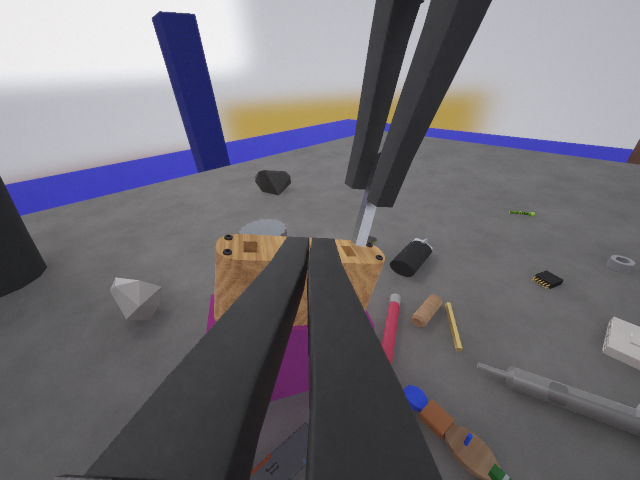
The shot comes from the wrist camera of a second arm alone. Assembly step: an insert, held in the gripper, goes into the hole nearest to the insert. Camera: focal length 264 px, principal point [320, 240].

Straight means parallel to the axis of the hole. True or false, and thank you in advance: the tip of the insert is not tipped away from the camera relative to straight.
True
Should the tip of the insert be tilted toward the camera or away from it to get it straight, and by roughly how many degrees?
Away from the camera, 22°
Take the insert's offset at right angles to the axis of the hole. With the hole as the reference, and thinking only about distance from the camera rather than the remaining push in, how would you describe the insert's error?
Further from the camera than the target
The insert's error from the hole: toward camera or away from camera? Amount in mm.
Away from camera, 3.1 mm.
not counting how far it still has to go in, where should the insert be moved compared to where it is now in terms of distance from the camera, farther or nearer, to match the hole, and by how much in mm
nearer, 3.1 mm
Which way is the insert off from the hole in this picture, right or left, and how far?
Right, 3.8 mm
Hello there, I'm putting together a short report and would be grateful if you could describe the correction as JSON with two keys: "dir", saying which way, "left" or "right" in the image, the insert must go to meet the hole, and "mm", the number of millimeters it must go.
{"dir": "left", "mm": 3.8}
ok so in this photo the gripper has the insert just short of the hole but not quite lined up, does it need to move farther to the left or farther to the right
farther to the left
